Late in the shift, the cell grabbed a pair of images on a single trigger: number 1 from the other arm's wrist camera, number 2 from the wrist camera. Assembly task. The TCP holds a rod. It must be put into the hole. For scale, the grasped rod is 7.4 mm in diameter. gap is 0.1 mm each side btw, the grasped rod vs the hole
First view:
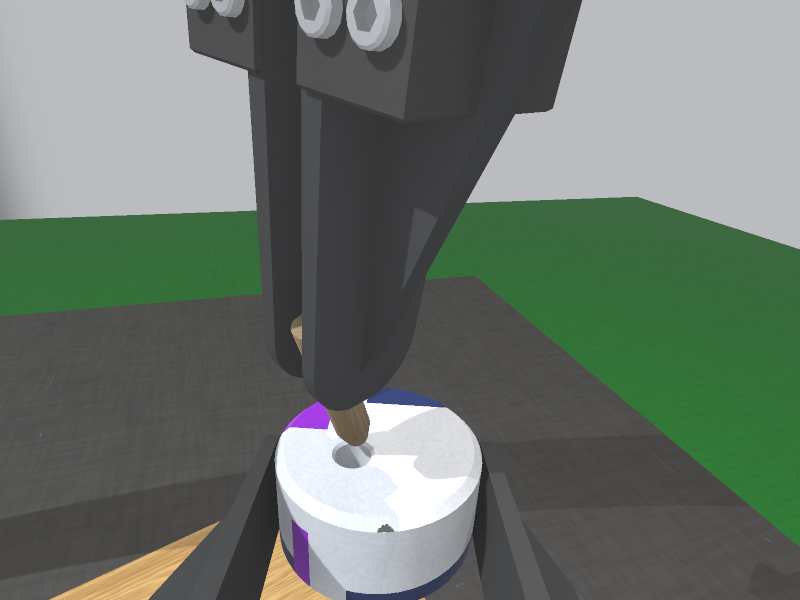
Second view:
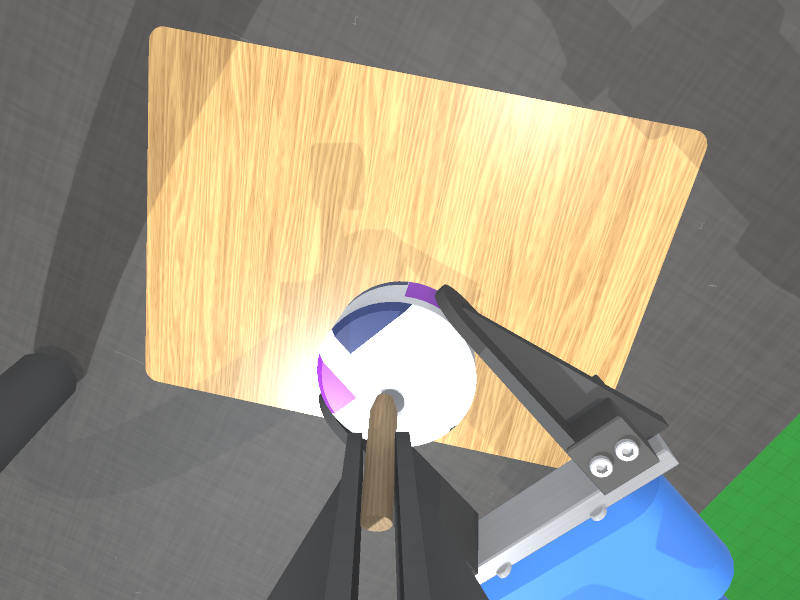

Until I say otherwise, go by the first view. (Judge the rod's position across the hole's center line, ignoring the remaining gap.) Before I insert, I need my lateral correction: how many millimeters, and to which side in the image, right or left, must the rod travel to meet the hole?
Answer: 0.8 mm, left
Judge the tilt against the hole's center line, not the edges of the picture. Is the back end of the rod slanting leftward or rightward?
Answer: It slants leftward.
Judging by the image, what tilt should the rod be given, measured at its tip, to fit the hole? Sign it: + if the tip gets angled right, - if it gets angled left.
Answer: -13°
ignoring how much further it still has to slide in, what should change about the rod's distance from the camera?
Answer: make it closer
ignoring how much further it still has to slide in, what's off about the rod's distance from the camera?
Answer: it's too far
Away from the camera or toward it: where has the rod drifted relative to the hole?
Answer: Away from it
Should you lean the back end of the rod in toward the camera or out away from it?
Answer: away
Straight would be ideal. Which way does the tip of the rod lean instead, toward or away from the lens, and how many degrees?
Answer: Away from the lens, 18°
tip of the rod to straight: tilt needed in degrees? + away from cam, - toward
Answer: -18°
